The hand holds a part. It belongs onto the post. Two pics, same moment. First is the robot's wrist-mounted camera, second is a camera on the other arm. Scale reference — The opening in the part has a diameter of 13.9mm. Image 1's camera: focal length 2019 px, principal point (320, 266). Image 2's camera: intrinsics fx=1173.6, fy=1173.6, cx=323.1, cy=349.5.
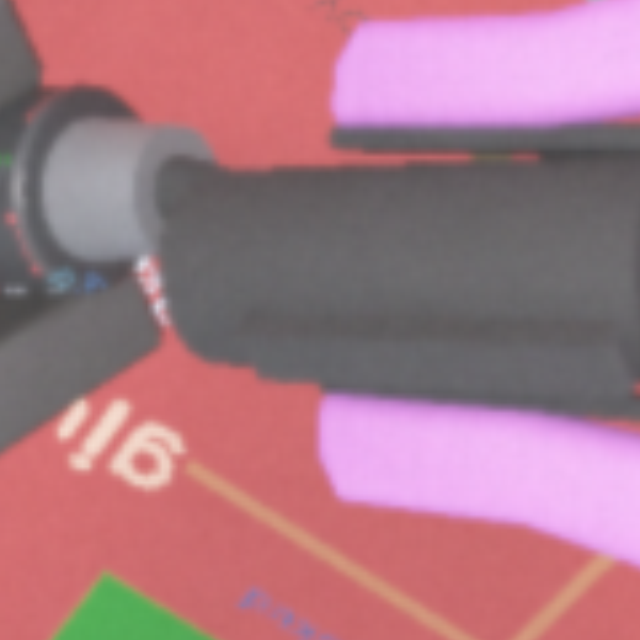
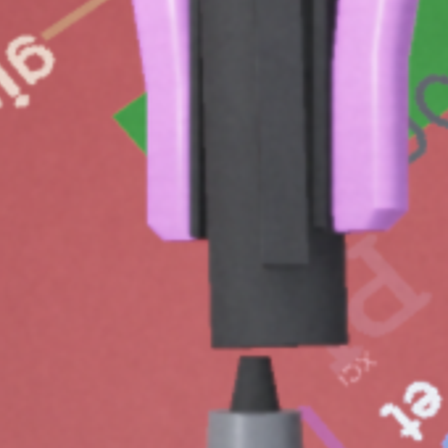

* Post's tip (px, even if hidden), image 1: (237, 192)
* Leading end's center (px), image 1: (221, 267)
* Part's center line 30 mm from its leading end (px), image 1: (543, 267)
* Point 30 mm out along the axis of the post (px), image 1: (554, 197)
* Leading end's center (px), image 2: (279, 347)
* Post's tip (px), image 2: (254, 356)
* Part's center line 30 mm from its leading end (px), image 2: (272, 84)
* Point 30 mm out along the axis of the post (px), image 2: (254, 104)
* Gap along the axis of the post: 1.2 mm
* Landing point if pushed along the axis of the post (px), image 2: (279, 358)
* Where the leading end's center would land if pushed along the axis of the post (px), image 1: (210, 267)

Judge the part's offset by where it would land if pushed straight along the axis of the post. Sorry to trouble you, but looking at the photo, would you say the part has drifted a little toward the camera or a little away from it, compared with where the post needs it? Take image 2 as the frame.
toward

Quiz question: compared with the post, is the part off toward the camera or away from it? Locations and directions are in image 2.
Toward it

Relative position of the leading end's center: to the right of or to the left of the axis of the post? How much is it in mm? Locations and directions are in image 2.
Right, 2.9 mm

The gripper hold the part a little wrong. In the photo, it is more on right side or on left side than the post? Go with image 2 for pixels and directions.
Right side

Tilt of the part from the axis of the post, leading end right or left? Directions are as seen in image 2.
Right

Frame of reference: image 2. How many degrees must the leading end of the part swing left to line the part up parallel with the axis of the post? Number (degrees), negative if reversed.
1.6

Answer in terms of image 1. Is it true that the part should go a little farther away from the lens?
Yes

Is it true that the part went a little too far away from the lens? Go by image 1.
No
